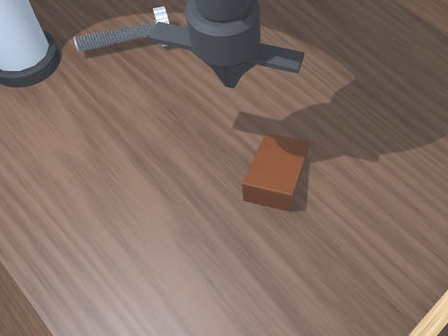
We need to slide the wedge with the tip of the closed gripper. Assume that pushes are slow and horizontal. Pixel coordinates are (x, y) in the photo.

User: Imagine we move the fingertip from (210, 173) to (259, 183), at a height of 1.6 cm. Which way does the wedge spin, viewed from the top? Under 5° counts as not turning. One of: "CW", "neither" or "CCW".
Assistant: CCW
